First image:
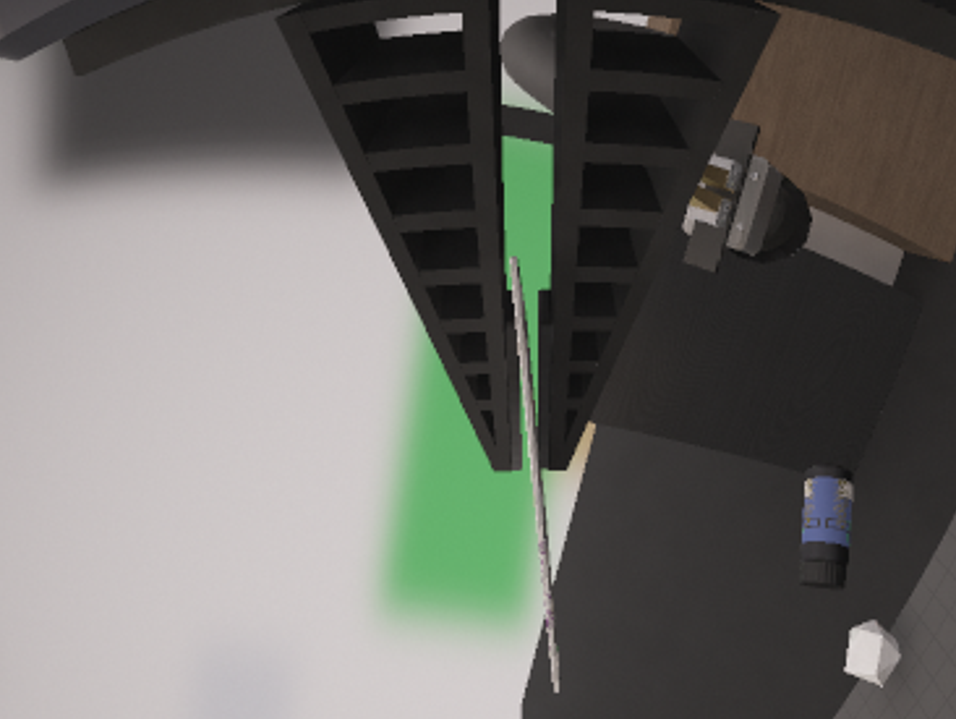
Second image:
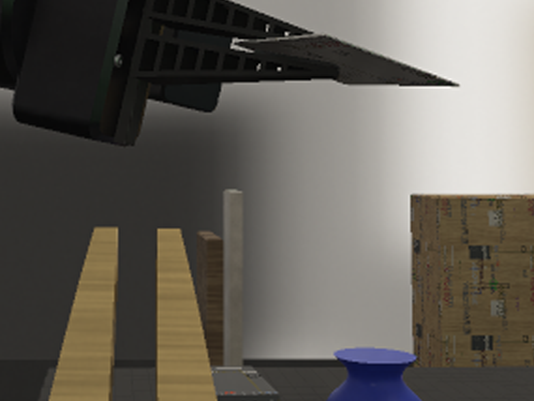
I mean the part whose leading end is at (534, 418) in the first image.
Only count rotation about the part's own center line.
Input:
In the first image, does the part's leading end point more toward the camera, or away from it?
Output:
Away
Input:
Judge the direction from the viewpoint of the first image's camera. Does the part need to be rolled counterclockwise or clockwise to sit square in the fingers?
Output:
Clockwise
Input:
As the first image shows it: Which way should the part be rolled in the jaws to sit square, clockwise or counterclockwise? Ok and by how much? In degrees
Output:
Clockwise, 5°
